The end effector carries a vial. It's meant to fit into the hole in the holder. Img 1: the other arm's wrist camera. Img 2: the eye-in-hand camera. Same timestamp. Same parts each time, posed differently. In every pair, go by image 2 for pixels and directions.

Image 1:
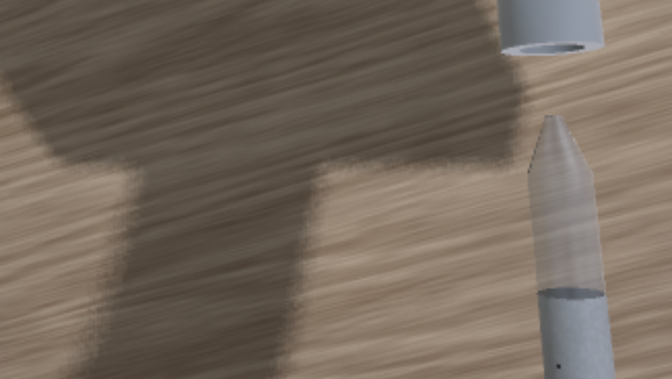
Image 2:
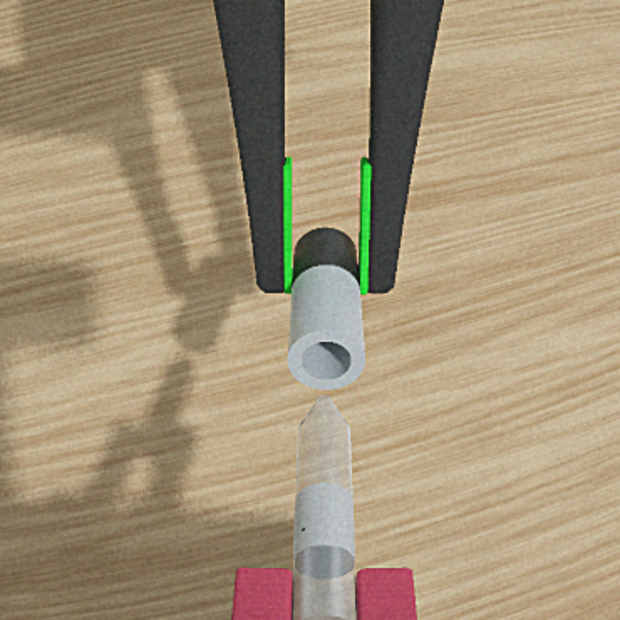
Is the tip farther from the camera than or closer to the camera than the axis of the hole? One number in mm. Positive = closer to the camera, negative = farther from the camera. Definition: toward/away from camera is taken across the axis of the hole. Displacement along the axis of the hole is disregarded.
-1.6
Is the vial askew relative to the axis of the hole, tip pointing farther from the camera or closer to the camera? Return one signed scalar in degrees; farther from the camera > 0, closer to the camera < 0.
0
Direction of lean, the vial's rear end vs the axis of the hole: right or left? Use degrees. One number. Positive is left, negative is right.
0
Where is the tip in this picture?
(323, 400)
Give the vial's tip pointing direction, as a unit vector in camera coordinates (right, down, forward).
[0.01, -0.50, 0.87]

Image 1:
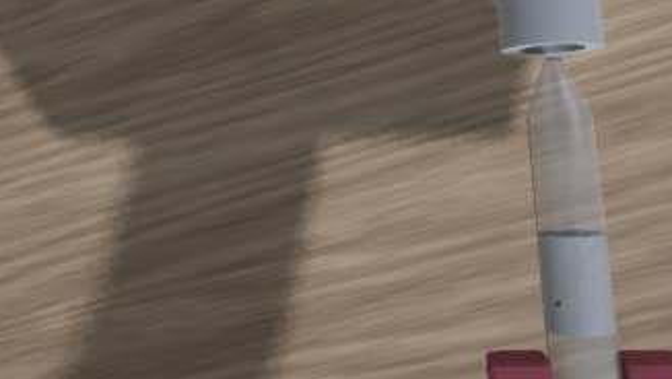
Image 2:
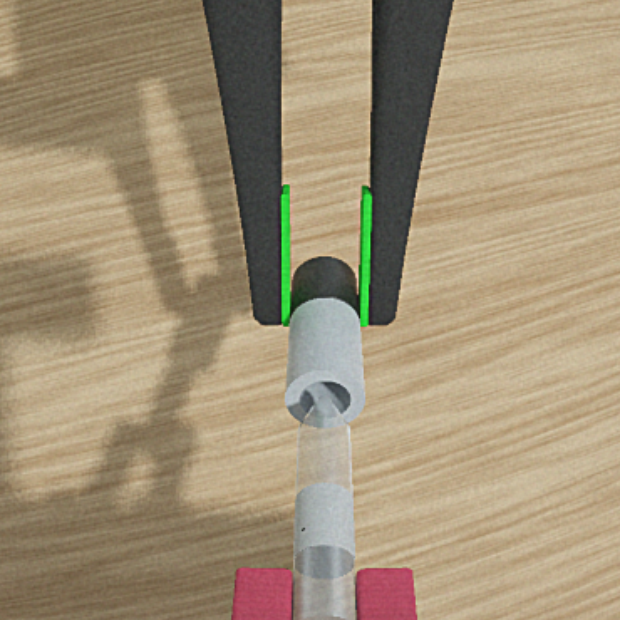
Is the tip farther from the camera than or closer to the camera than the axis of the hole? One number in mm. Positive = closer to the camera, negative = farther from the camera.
1.5
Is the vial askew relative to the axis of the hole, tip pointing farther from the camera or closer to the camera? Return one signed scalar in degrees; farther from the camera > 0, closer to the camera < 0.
0
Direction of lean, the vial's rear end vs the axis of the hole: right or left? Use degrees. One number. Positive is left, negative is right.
0
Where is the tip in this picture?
(323, 400)
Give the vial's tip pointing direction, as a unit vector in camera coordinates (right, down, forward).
[0.01, -0.50, 0.87]

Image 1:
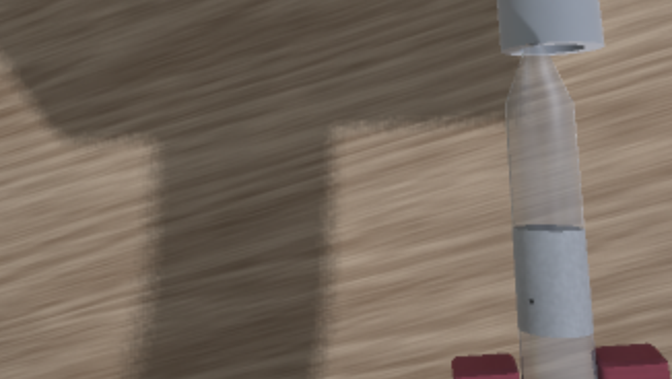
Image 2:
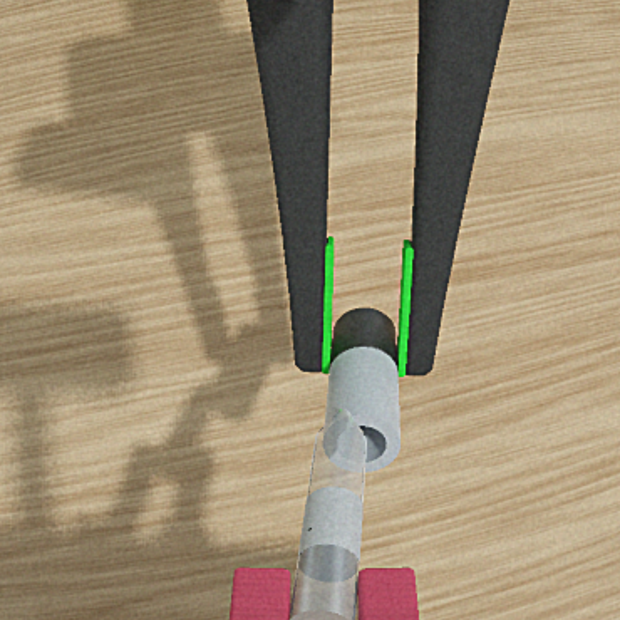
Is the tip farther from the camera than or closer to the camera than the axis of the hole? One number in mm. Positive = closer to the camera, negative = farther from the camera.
8.7
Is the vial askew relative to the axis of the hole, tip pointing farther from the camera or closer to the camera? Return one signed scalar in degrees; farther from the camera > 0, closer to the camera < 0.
0
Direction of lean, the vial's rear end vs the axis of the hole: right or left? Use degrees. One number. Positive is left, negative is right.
1
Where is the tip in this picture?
(343, 413)
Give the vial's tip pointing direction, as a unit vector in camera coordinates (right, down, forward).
[0.10, -0.43, 0.90]
